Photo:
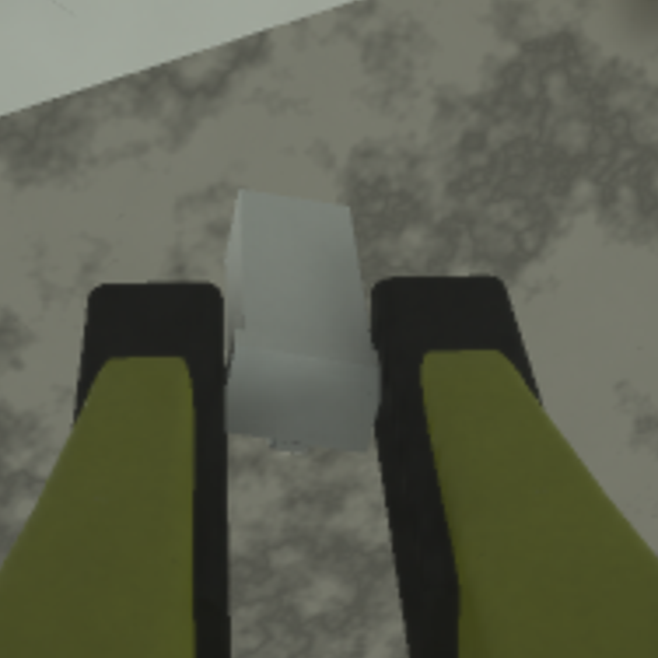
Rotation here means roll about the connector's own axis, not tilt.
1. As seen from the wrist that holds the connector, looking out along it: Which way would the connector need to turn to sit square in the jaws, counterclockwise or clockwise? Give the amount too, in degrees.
counterclockwise, 12°
